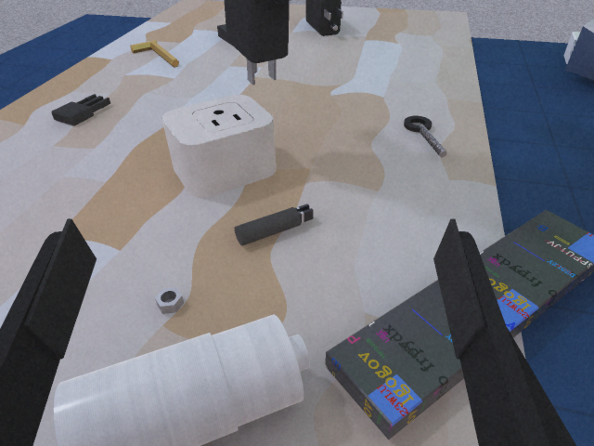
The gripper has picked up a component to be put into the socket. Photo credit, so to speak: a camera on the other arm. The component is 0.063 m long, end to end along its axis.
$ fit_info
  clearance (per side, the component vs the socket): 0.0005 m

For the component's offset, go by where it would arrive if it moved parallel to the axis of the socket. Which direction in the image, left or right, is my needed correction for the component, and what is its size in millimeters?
Left, 21.5 mm
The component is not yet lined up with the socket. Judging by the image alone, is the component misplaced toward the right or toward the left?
Toward the right
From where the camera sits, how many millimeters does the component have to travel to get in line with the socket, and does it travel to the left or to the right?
21.5 mm, to the left
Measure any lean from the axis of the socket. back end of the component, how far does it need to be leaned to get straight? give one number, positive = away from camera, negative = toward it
+5°
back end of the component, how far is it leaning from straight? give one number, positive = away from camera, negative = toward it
-5°
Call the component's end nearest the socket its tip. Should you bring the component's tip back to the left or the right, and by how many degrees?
The right, 2°
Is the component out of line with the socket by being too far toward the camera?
No
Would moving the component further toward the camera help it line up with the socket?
Yes
